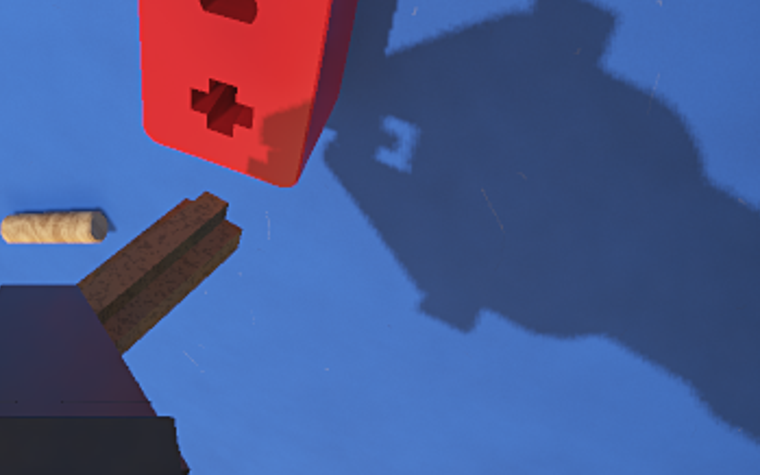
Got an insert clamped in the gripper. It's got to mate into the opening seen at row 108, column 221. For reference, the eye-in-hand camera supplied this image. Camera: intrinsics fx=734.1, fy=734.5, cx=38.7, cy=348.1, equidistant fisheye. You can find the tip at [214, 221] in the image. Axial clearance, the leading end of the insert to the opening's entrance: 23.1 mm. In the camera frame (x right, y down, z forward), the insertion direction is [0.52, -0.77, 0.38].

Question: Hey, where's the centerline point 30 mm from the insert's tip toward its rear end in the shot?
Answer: [126, 296]
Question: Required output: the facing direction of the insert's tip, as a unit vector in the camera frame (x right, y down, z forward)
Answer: [0.68, -0.56, 0.47]
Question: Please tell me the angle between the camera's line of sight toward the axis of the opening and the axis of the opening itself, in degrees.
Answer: 44 degrees
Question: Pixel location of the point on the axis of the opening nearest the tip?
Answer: [178, 175]
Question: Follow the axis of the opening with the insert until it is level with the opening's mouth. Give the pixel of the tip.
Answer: [253, 152]
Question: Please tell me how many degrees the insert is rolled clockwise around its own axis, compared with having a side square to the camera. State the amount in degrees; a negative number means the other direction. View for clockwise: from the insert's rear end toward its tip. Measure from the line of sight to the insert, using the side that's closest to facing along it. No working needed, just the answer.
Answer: -28
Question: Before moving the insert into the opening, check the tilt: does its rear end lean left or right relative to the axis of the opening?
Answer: left
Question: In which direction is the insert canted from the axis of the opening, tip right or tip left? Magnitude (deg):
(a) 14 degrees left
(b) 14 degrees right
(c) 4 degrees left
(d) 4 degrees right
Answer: b
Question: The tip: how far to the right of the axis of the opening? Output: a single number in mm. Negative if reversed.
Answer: 11.2
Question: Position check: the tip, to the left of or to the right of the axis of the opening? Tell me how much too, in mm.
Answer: right, 11.2 mm
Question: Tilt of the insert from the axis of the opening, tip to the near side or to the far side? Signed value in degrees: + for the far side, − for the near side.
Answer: 8
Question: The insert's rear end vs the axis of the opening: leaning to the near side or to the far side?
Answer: near side
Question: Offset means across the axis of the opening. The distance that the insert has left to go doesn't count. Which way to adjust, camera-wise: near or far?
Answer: Near.
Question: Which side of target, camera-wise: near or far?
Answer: Far.
